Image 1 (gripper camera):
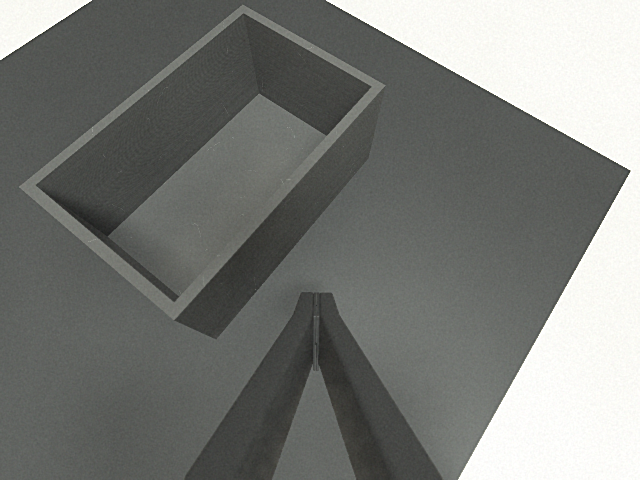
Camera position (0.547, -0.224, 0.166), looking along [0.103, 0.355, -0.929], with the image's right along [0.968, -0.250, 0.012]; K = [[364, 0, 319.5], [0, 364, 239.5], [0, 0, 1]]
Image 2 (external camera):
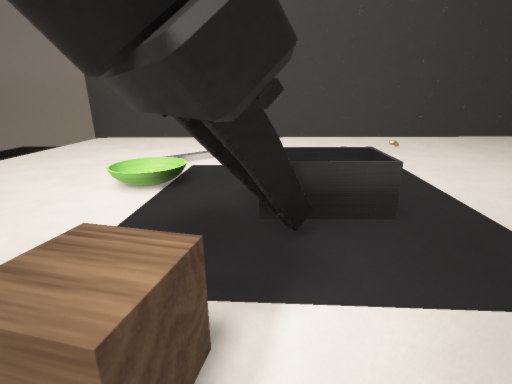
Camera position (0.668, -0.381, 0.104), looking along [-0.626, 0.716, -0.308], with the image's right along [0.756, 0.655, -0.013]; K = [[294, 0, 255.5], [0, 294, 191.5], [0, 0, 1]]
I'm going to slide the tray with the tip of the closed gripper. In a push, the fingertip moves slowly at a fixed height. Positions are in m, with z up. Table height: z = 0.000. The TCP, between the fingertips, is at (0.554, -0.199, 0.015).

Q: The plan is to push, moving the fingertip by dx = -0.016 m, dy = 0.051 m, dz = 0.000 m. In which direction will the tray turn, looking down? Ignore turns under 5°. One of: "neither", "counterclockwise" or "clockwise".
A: neither
